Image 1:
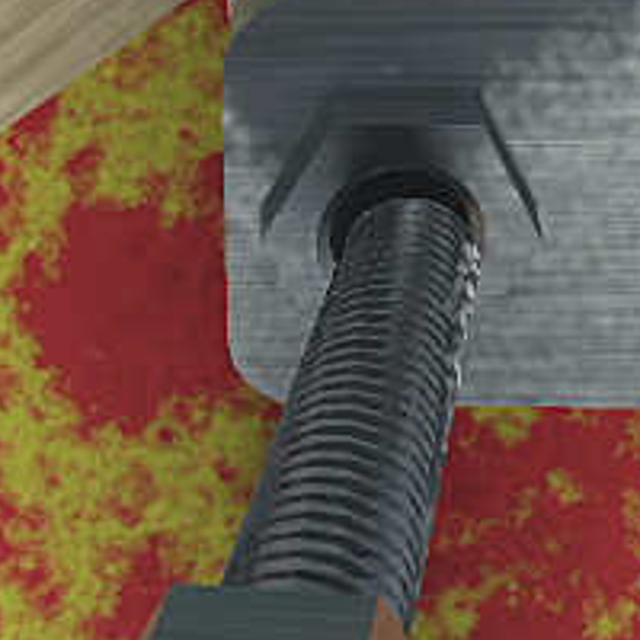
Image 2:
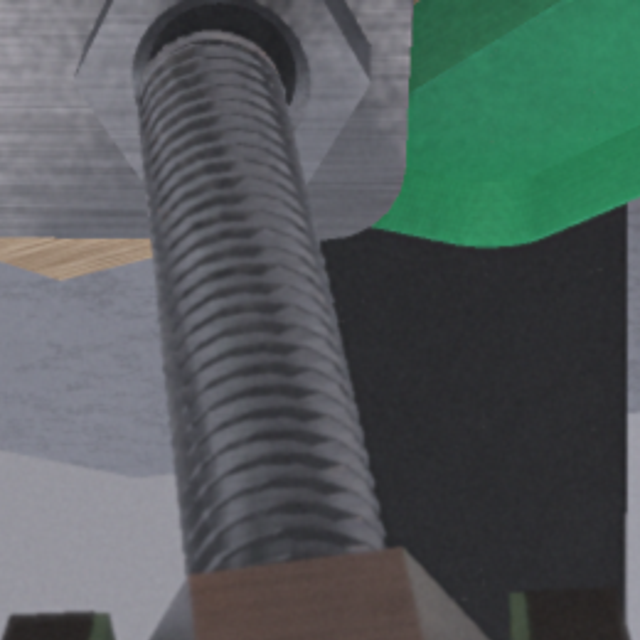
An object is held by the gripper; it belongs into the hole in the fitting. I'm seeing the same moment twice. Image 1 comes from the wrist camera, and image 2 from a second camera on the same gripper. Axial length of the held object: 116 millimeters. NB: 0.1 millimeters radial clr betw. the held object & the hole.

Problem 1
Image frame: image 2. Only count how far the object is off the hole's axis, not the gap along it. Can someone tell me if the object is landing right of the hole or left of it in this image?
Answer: It's landing left of it.
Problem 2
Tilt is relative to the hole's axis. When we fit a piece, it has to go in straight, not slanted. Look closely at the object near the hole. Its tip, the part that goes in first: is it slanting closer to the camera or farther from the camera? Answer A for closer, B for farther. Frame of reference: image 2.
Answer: A
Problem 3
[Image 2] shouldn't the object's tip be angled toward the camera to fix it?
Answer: no
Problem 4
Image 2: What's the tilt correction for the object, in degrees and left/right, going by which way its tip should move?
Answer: 10° right
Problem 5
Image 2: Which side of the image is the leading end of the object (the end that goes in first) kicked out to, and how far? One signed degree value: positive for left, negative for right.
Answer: 10°
